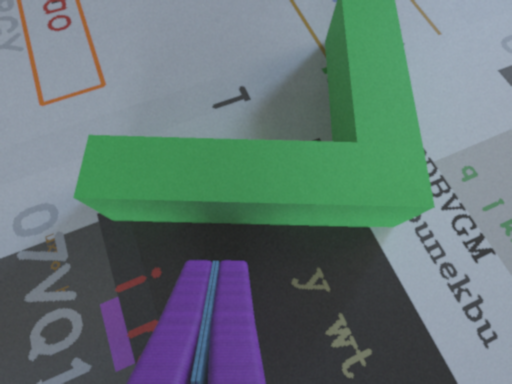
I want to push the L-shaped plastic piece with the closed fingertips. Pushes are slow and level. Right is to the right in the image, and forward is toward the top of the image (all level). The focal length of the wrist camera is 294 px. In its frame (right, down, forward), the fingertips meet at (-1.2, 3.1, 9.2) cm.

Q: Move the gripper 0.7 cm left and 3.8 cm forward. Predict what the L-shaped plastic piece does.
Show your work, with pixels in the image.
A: The push goes from (217, 291) to (203, 178).
In the image, it goes mostly up.
The center of mass is at (302, 140).
The push's line passes left of the center of mass.
Pushing up, left of the center of mass, turns it clockwise.
Answer: It slides, and turns clockwise by about 15° (seen from above).

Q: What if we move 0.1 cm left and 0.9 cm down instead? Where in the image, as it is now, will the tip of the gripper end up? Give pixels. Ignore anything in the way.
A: (218, 292)
